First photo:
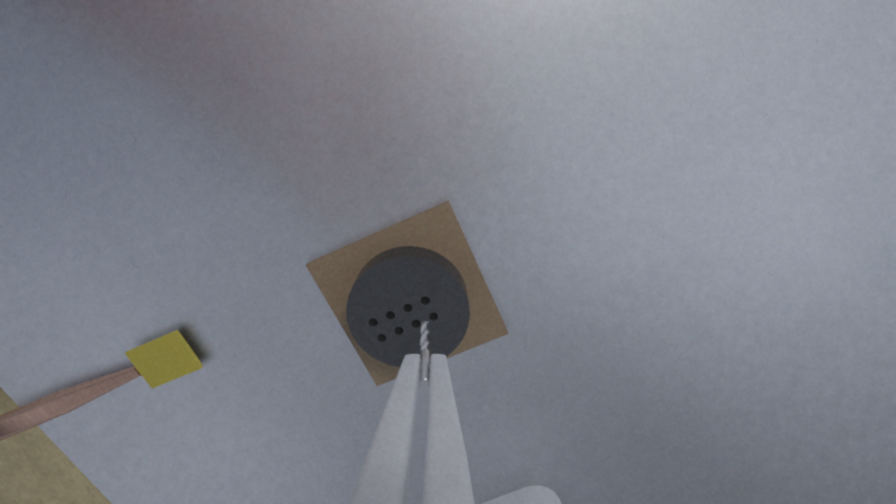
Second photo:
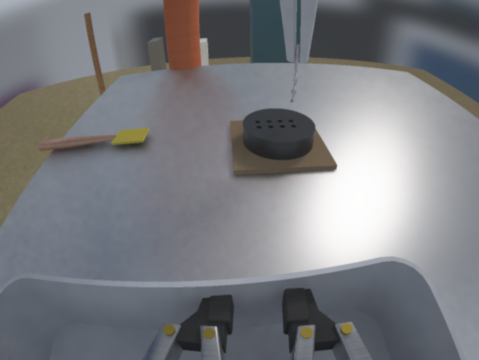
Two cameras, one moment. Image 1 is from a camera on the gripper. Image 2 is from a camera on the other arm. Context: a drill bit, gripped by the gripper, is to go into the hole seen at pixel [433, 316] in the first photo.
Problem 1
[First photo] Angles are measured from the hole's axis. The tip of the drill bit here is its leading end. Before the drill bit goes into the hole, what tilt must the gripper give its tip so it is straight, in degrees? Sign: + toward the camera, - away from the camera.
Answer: +2°
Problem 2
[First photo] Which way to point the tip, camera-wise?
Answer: Toward the camera.
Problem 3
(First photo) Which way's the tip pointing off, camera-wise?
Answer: Away from the camera.
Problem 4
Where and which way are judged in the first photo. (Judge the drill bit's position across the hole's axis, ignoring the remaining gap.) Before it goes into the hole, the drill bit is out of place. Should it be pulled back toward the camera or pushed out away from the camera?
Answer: Pushed out
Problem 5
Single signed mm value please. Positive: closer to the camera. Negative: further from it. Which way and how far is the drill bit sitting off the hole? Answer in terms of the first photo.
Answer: 7.5
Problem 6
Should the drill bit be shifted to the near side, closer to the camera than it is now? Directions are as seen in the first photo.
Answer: No
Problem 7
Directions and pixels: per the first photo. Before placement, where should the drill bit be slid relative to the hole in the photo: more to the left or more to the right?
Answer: It should be slid more to the right.
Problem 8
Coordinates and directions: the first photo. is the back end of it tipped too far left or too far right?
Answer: right
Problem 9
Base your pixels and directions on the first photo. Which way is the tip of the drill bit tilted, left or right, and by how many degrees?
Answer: Left, 2 degrees
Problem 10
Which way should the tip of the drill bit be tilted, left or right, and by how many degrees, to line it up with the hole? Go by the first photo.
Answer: Right, 2 degrees
